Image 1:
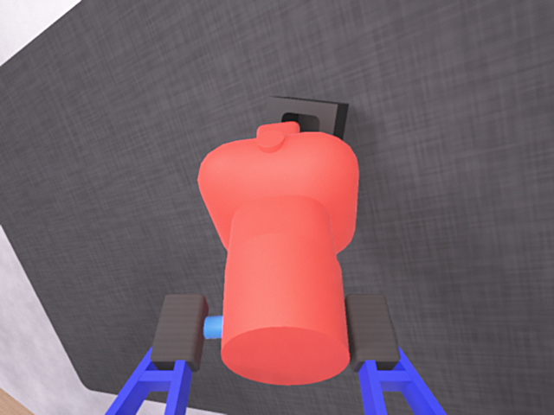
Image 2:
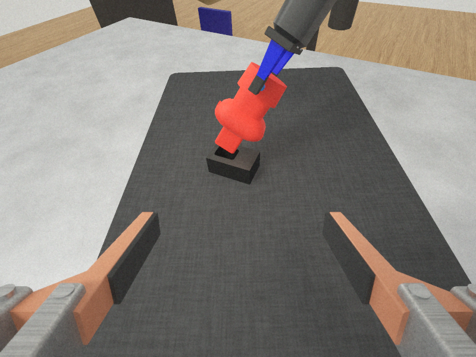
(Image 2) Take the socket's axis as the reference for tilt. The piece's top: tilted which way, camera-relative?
Away from the camera.

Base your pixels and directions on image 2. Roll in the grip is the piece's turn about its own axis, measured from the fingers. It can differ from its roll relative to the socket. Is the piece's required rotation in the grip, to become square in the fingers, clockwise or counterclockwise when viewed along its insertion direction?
Clockwise

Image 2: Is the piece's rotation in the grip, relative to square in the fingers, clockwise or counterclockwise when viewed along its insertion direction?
Counterclockwise

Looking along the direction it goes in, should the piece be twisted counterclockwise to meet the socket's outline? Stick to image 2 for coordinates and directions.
No.

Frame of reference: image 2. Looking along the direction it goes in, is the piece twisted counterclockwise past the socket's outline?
Yes.

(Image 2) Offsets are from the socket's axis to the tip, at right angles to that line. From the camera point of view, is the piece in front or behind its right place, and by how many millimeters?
In front, 3 mm

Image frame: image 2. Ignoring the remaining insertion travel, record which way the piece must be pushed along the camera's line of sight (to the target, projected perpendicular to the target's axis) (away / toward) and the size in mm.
Away, 3 mm

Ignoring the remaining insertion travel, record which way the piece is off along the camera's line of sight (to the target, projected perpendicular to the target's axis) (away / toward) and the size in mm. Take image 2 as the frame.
Toward, 3 mm

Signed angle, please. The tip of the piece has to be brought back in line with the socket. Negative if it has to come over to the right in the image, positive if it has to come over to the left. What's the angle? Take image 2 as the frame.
-33.8°

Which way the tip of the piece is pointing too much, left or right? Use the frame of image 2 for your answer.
It points too much to the left.
